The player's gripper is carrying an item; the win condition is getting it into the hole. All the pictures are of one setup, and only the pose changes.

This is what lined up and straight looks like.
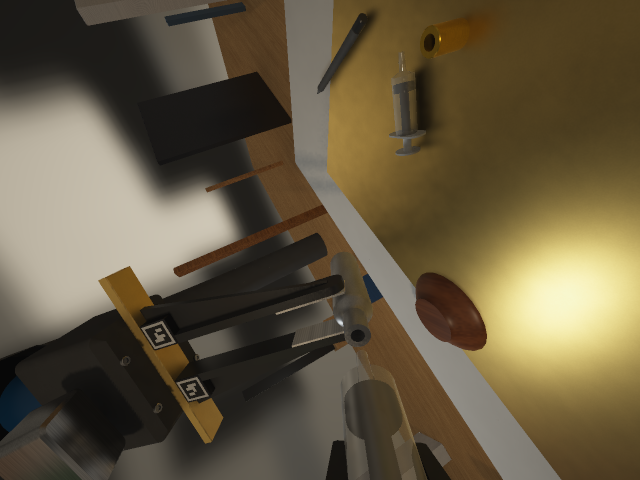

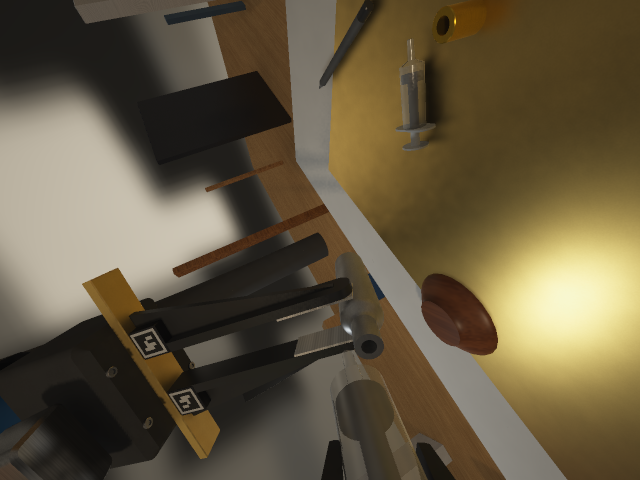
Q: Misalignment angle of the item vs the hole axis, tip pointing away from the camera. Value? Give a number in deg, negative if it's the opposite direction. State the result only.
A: -1.6
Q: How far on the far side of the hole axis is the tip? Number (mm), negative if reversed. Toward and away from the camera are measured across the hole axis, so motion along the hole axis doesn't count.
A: +2
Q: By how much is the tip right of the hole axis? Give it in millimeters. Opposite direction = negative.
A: -9
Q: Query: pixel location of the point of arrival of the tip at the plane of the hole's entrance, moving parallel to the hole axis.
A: (347, 353)

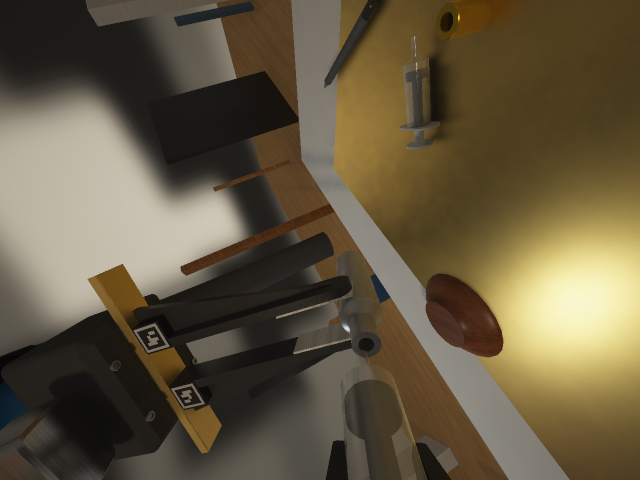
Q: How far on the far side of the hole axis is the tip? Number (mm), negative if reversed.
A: +4
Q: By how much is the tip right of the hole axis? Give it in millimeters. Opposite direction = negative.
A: -3
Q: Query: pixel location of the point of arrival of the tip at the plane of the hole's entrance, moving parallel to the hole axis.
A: (361, 354)

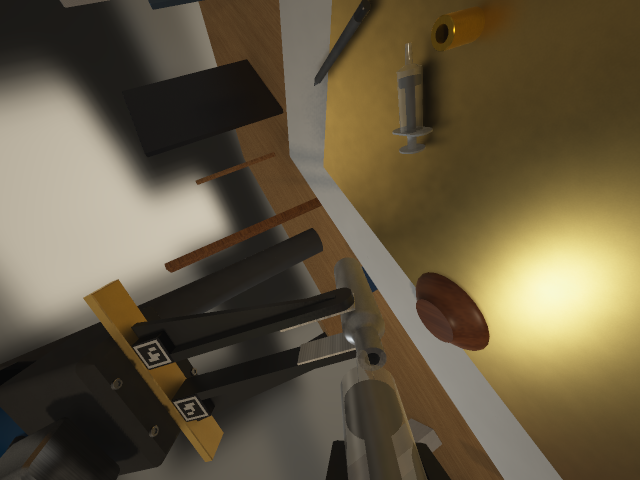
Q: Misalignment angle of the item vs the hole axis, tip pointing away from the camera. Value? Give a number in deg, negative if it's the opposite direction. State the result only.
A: +2.2
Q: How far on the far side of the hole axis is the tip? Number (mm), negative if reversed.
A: -5
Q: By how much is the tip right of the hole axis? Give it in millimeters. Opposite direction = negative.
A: -4
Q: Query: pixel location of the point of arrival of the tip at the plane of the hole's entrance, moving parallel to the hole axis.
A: (360, 351)

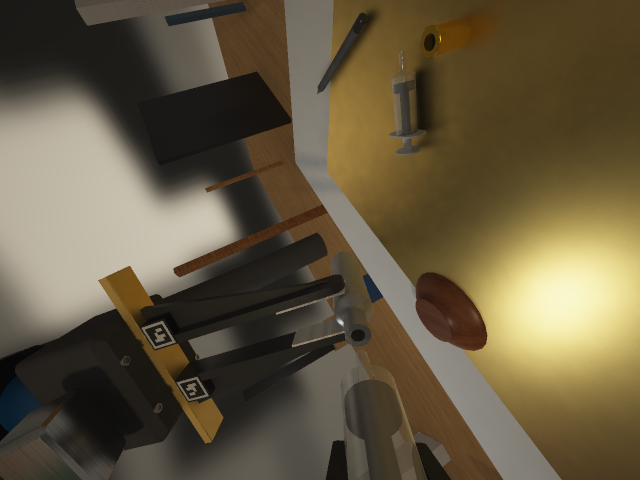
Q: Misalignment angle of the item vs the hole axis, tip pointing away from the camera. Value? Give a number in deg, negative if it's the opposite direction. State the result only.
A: 0.0
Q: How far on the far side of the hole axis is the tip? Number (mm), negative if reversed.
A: 0
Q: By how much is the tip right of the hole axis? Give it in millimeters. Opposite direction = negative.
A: 0
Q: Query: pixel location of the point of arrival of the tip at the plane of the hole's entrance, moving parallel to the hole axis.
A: (357, 335)

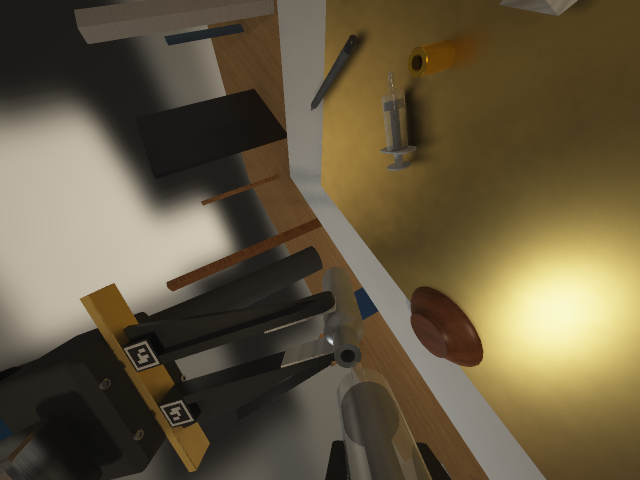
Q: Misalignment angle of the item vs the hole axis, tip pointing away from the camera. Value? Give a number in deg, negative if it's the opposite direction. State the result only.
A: +6.2
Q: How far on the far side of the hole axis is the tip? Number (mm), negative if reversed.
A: +1
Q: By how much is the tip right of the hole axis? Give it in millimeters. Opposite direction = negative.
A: +2
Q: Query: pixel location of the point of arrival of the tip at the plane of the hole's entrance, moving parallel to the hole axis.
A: (353, 356)

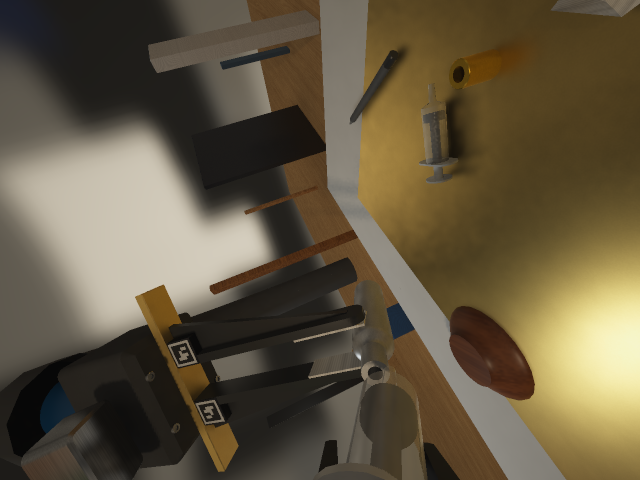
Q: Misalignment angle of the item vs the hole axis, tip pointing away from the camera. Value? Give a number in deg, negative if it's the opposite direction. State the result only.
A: +6.8
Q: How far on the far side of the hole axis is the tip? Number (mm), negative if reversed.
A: -3
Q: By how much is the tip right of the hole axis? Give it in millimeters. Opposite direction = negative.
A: +6
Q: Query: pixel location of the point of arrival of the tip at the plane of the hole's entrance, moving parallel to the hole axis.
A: (389, 365)

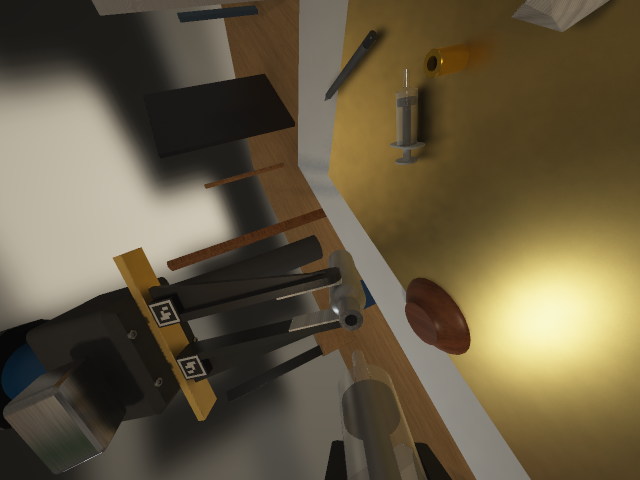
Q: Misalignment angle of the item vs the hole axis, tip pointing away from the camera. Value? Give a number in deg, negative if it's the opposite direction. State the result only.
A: -1.6
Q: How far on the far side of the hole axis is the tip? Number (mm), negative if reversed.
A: 0
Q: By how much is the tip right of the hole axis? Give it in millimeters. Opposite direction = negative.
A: 0
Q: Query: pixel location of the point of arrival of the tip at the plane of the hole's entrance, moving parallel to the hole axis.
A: (351, 320)
